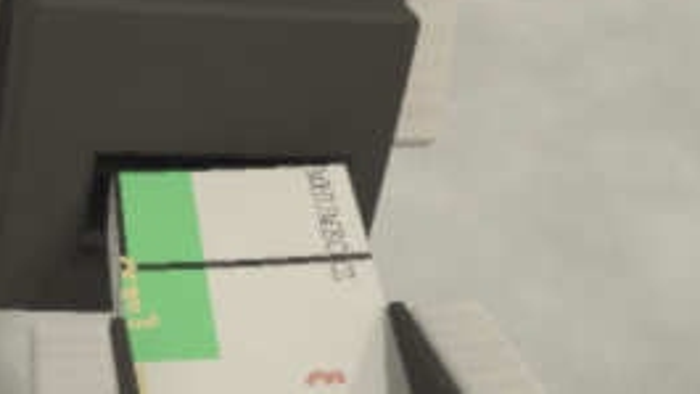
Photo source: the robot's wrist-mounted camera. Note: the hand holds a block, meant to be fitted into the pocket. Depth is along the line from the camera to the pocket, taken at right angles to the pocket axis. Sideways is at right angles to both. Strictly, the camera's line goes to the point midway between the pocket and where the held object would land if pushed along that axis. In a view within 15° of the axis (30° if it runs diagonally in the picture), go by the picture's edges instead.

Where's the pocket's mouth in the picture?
[214, 212]

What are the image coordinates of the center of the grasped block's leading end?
[225, 202]

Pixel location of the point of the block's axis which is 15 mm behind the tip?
[242, 293]

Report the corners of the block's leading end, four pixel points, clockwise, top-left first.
[111, 173], [344, 164], [331, 226], [107, 235]

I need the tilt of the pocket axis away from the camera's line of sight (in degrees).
35

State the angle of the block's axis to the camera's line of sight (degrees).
46

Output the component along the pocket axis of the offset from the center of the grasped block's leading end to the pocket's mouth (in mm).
2.9

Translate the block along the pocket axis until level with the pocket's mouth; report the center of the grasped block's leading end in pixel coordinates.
[219, 190]

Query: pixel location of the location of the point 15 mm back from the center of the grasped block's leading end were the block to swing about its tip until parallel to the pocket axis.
[259, 268]

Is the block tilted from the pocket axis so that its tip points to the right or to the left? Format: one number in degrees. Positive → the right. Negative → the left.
12

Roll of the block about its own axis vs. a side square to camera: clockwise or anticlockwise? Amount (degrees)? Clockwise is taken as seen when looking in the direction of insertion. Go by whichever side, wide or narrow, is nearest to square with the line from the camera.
13° clockwise

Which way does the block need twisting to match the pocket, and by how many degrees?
Clockwise, 8°

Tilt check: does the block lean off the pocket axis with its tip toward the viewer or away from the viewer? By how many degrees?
10° toward

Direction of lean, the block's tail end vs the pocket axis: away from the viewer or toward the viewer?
away

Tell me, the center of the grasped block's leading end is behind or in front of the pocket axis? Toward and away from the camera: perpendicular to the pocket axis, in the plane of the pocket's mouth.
in front

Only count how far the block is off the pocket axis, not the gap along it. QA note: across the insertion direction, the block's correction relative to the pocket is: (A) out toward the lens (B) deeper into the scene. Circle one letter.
B
